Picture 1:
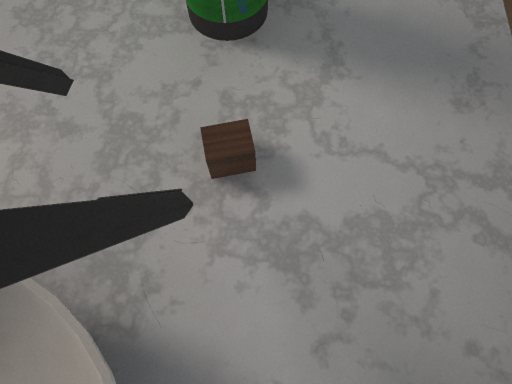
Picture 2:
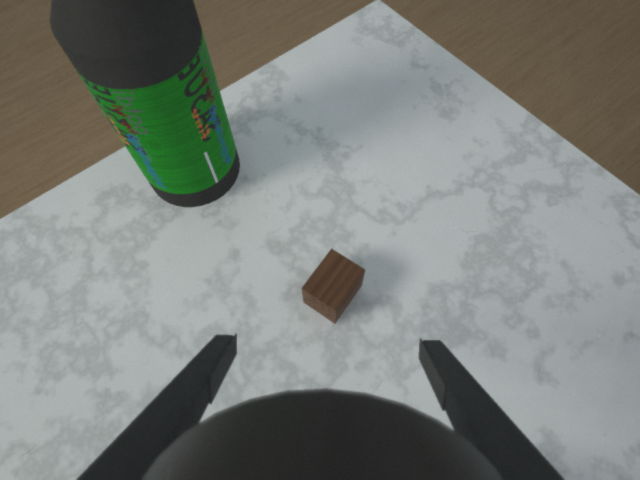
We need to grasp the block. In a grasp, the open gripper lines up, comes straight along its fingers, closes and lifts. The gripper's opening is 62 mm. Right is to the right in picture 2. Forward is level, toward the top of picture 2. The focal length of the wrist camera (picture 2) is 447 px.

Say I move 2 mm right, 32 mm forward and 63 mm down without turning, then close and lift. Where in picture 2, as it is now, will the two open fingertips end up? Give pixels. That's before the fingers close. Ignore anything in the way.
(269, 307) and (393, 310)

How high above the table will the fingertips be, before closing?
11 mm

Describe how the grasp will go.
It slips out as the fingers close.
